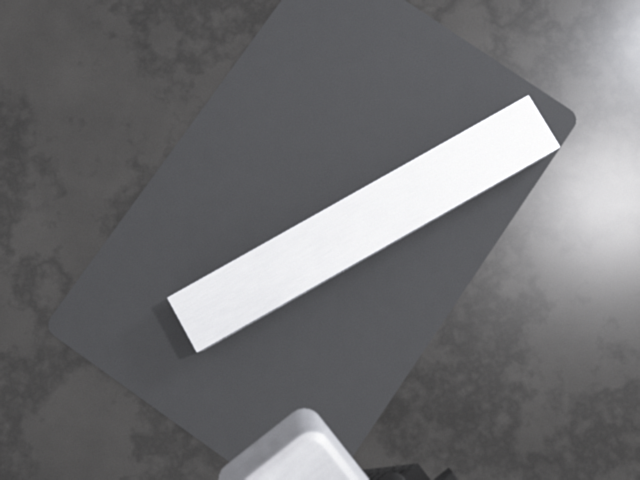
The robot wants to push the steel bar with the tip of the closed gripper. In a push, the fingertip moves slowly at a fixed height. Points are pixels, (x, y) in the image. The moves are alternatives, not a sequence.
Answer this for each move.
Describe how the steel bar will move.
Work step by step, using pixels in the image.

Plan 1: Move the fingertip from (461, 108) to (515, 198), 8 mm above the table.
Center of mass: (364, 224)
Looking along the push, its line passes 99 mm left of the center of mass.
Pushing on the left turns it clockwise.
Answer: It slides, and turns clockwise by about 25° (seen from above).

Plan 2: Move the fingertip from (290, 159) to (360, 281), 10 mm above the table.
Center of mass: (364, 224)
Looking along the push, its line passes 21 mm right of the center of mass.
Pushing on the right turns it counterclockwise.
Answer: It slides, and turns counterclockwise by about 25° (seen from above).

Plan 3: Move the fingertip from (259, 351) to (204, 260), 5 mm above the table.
Center of mass: (364, 224)
Looking along the push, its line passes 105 mm left of the center of mass.
Pushing on the left turns it clockwise.
Answer: It slides, and turns clockwise by about 20° (seen from above).

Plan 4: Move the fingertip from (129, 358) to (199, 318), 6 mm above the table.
Center of mass: (364, 224)
The line of the push goes through the center of mass.
That leaves almost no lever to turn it.
Answer: It slides along with almost no turn.

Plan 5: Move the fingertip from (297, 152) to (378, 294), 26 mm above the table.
Center of mass: (364, 224)
Looking along the push, its line passes 16 mm right of the center of mass.
Pushing on the right turns it counterclockwise.
Answer: It slides, and turns counterclockwise by about 30° (seen from above).

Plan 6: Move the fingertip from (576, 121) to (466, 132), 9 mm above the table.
Center of mass: (364, 224)
Looking along the push, its line passes 57 mm right of the center of mass.
Pushing on the right turns it counterclockwise.
Answer: It slides, and turns counterclockwise by about 10° (seen from above).
